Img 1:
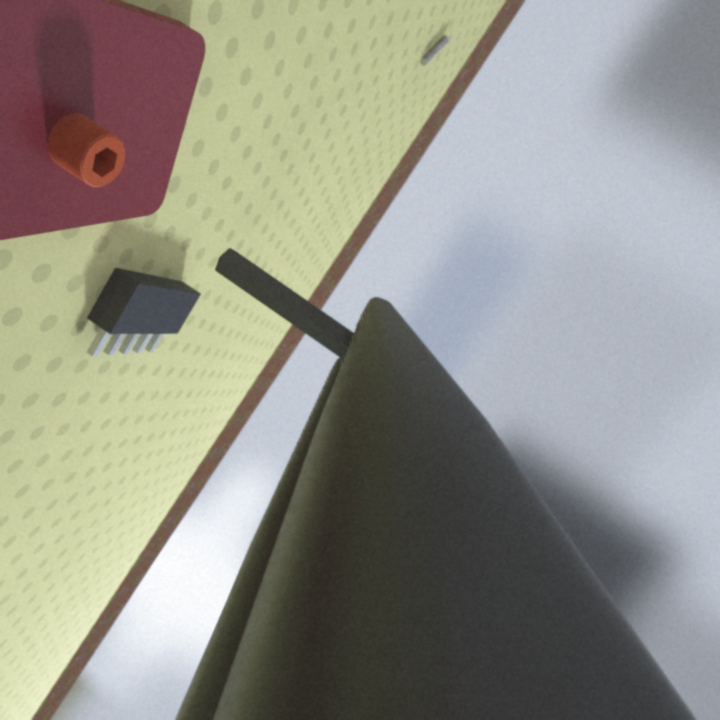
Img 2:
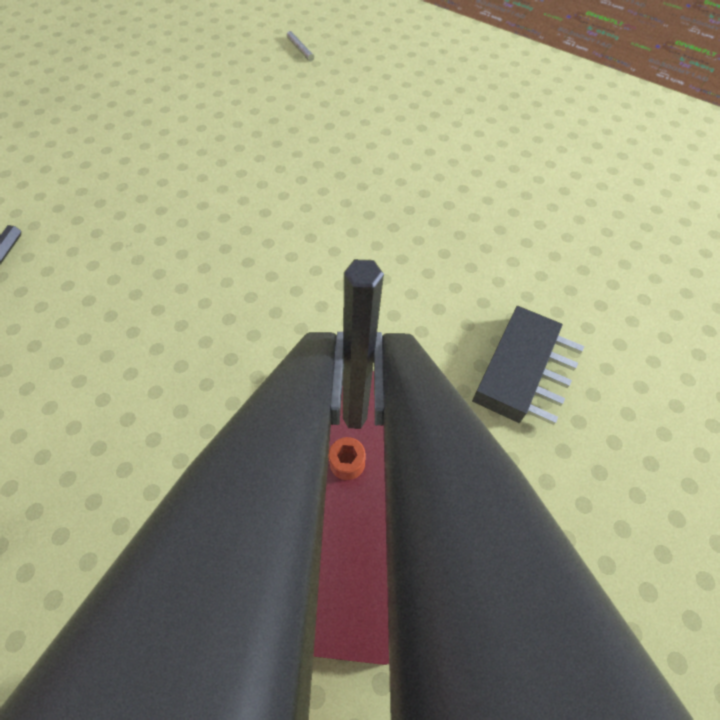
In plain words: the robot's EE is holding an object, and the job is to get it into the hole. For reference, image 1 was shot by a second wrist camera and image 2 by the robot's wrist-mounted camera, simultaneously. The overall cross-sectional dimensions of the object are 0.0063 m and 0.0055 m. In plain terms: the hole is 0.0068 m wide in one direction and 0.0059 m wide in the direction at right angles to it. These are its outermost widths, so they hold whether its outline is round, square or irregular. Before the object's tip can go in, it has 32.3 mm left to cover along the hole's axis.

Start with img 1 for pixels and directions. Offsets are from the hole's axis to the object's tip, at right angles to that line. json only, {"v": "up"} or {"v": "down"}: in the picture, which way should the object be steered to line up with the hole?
{"v": "up"}
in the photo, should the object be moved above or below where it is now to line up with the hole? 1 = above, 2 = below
1
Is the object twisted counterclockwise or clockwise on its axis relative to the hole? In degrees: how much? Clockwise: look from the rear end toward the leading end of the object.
counterclockwise, 5 degrees
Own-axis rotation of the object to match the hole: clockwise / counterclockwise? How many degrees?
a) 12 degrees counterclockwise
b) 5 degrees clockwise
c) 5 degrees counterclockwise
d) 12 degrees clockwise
b
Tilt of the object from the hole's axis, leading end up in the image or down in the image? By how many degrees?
up, 1 degree
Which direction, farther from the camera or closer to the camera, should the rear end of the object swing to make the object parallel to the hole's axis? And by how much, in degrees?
closer, 2 degrees
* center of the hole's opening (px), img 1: (105, 162)
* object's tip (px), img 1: (224, 259)
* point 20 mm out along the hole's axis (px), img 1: (183, 213)
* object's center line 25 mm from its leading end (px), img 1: (325, 330)
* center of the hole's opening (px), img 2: (346, 454)
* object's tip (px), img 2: (354, 419)
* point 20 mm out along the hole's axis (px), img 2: (345, 430)
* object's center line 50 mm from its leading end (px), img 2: (362, 301)
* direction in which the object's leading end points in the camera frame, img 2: [-0.04, 0.50, 0.87]
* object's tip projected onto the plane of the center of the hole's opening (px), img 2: (356, 459)
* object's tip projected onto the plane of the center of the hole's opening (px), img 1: (96, 176)
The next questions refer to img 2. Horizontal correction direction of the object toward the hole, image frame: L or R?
L
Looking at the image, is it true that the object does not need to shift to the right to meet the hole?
Yes
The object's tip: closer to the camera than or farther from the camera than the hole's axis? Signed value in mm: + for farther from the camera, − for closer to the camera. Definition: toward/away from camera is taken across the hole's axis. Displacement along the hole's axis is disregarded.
-1.9
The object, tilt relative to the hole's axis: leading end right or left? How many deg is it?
left, 2 degrees
